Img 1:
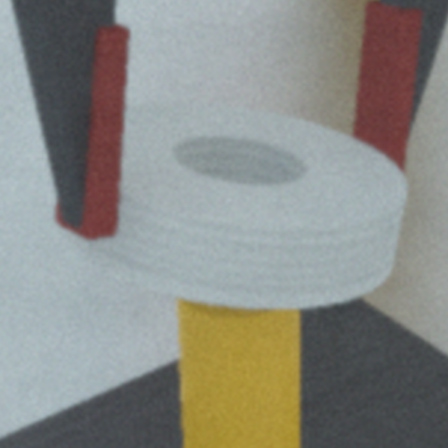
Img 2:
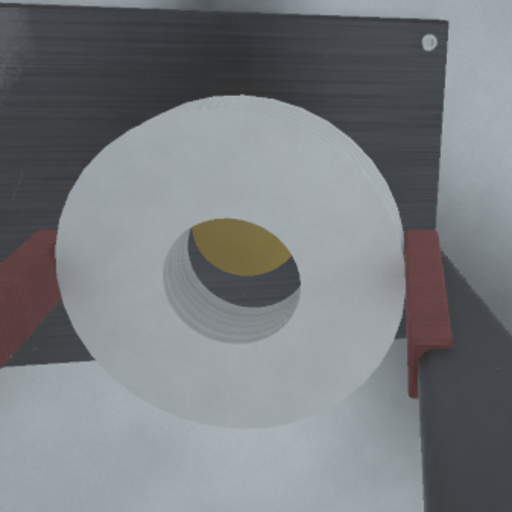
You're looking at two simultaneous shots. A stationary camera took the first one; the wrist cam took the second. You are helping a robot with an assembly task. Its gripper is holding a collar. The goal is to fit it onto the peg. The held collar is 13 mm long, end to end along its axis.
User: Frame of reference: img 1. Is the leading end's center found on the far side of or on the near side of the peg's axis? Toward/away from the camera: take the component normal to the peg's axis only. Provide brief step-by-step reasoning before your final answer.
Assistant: Img 1: leading end at (228, 236), peg at (237, 284)
Img 2: leading end at (249, 252), peg at (248, 225)
Let g be the gap along the axis, d the offset away from img 1's camera, and s the offset to the right in img 1
s ≈ -1.2 mm
In img 1 it looks 7.8 mm out along the axis: 0.84 g + 0.53 d = 7.8
In img 2 it looks 0.0 mm across the axis (right is positive): -0.59 d - 0.81 s = 0.0
Solving: g = 8.2 mm, d = 1.6 mm
So: far side
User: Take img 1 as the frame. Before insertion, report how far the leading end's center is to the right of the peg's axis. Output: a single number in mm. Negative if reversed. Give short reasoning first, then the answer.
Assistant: Leading end at (228, 236), peg at (237, 284)
Gap along the axis ≈ 8.1 mm
Pushed straight on, it lands at (229, 278)
Its miss has a component of 7.4 px left
Scale that way ≈ 6.21 px/mm
Offset = 7.4 / 6.21 = 1.2 mm
So: -1.2
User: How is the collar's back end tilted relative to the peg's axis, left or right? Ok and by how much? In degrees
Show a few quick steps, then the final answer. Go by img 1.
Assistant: Leading end at (228, 236)
10 mm back along its center line: (237, 178)
If it were straight, that would be at (226, 181)
The difference has a component of 11.0 px right
At about 6.39 px/mm, that's 11.0 / 6.39 = 1.7 mm
Its back end leans asin(1.7 / 10) = 10° that way, so its leading end points left
So: right, 10°
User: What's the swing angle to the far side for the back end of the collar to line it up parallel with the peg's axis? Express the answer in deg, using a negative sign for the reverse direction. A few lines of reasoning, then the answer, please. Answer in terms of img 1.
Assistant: Leading end at (228, 236)
10 mm back along its center line: (237, 178)
If it were straight, that would be at (226, 181)
The difference has a component of 4.1 px to the far side
At about 3.04 px/mm, that's 4.1 / 3.04 = 1.3 mm
Its back end leans asin(1.3 / 10) = 7° that way, so its leading end points to the near side
So: -7
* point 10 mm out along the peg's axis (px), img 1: (235, 231)
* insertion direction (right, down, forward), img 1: [-0.04, 0.87, 0.48]
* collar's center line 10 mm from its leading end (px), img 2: (236, 275)
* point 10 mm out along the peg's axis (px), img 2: (249, 244)
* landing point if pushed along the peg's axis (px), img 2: (248, 236)
